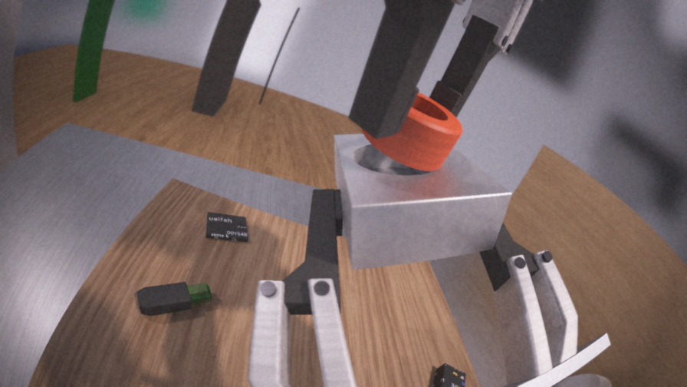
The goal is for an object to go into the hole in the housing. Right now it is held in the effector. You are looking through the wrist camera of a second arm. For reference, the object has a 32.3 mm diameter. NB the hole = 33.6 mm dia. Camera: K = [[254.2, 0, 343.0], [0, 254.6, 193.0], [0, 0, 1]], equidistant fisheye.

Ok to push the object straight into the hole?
No. Tilt the object's tail end 21.6° to the left and 8.6° away from the viewer, pivoting on its leading end. Shift the object 1.8 mm to the left and 1.3 mm away from the viewer. Then guide it straight in.

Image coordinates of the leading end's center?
(403, 141)

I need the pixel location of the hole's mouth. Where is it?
(397, 156)

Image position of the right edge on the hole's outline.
(441, 160)

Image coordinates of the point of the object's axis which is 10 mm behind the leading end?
(415, 117)

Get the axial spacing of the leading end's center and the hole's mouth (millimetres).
6.5

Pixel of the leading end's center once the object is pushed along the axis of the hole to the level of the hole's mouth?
(402, 158)
